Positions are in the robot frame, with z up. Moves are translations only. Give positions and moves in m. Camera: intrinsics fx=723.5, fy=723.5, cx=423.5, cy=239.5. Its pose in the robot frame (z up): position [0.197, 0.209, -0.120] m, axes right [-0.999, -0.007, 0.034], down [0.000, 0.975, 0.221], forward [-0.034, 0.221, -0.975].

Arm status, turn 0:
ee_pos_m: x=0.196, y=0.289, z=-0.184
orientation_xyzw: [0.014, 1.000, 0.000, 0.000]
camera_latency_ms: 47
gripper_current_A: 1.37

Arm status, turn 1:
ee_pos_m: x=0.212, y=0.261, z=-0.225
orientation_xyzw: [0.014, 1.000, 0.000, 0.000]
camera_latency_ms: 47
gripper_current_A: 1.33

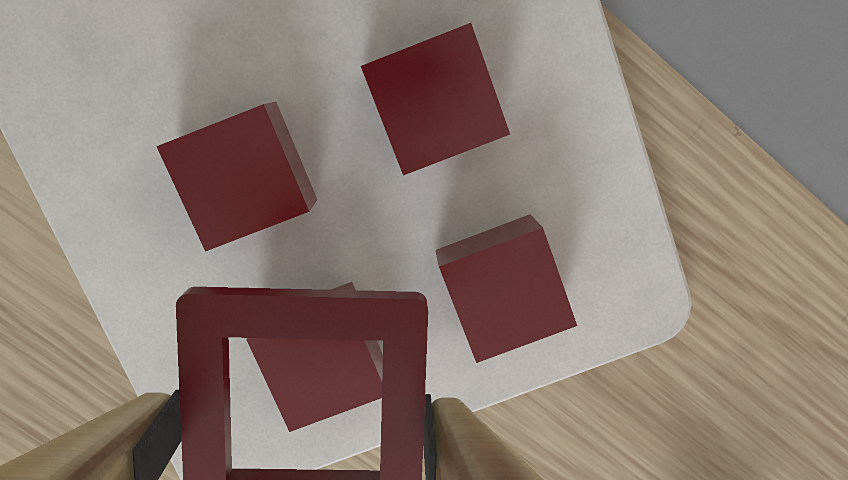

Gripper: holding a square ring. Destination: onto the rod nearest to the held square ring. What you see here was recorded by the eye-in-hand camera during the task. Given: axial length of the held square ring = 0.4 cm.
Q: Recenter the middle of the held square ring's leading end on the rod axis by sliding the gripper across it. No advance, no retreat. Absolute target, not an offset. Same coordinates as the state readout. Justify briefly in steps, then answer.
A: Now at x=0.212, y=0.261, z=-0.225
Move by x=0.003, y=0.010, z=0.000
x: 0.212 + 0.003 = 0.215
y: 0.261 + 0.010 = 0.271
z: -0.225 + 0.000 = -0.225
Answer: x=0.215, y=0.271, z=-0.225
